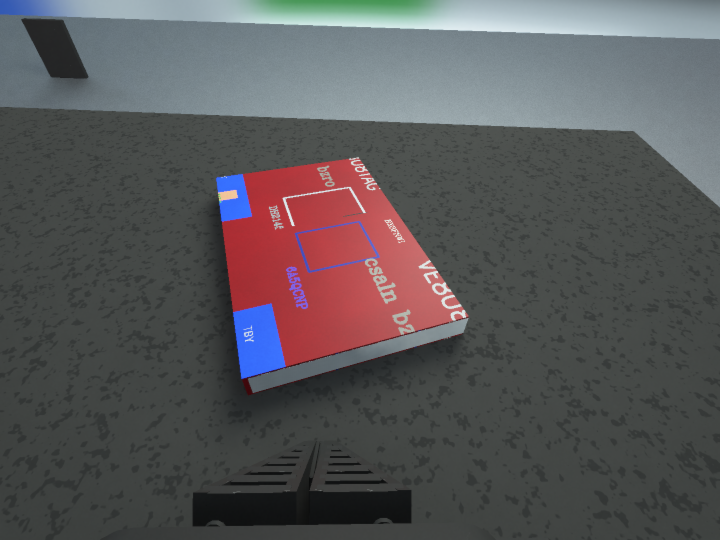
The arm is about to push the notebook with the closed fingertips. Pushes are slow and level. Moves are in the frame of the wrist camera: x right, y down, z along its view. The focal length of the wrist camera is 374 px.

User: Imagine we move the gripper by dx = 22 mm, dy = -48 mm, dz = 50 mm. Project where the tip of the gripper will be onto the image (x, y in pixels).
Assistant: (377, 304)

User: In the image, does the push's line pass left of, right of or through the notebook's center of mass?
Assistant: Right of it

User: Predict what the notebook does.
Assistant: It slides, and turns counterclockwise by about 10° (seen from above).
